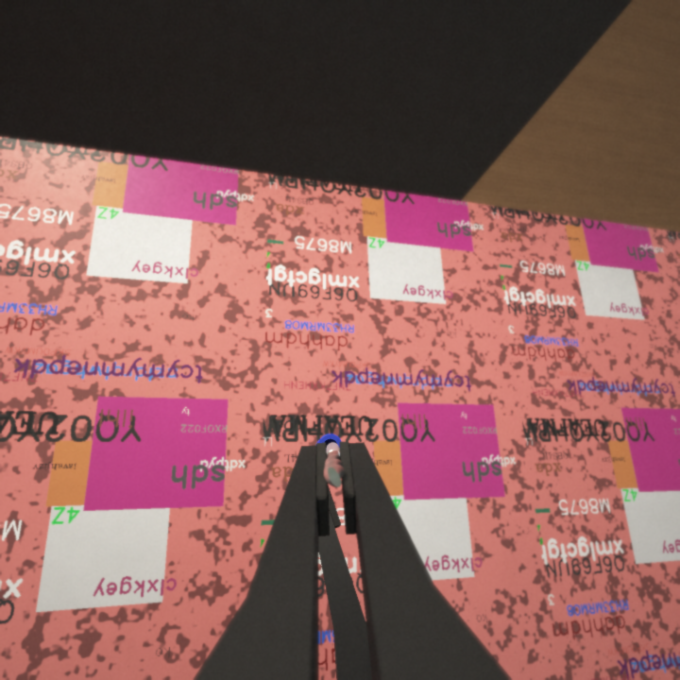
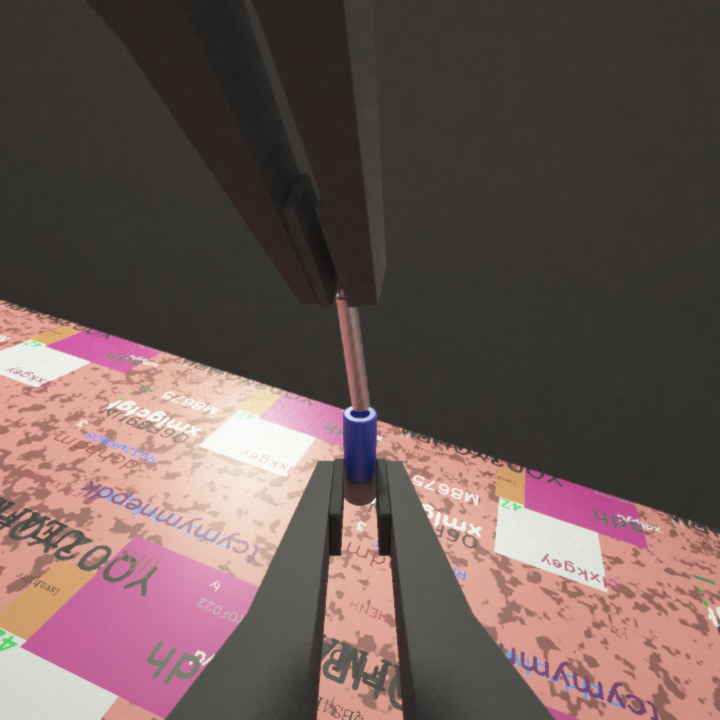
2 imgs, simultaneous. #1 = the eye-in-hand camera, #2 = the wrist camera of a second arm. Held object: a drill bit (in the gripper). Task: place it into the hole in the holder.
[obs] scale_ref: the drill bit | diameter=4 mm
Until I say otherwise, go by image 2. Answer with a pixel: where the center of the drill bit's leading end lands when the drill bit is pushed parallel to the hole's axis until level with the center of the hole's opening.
[361, 415]

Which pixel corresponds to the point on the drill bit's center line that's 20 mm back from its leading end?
[350, 326]

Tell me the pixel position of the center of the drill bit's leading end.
[361, 407]

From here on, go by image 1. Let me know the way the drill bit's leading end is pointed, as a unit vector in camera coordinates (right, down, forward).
[-0.02, 0.14, 0.99]

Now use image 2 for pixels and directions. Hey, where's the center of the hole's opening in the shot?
[359, 413]

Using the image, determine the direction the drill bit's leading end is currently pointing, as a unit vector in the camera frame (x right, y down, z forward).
[0.11, 0.86, 0.50]

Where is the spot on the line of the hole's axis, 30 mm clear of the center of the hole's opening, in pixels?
[359, 282]

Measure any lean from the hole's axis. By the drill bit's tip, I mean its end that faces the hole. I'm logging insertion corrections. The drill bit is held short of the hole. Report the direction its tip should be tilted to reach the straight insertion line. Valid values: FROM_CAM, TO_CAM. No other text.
TO_CAM

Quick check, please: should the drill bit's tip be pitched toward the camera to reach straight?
Yes

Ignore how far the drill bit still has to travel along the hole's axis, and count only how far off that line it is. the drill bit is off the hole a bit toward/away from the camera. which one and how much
toward, 1.0 mm

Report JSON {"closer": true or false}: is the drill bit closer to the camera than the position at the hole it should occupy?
{"closer": true}

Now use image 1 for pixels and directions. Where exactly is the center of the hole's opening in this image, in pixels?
[330, 446]

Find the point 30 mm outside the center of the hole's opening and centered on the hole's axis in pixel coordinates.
[339, 441]

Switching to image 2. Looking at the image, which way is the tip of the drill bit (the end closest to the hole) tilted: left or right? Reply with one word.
right

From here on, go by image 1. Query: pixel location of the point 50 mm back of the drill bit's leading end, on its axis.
[334, 470]

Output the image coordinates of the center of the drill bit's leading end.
[332, 449]

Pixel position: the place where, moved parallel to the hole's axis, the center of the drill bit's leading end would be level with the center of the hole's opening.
[332, 449]
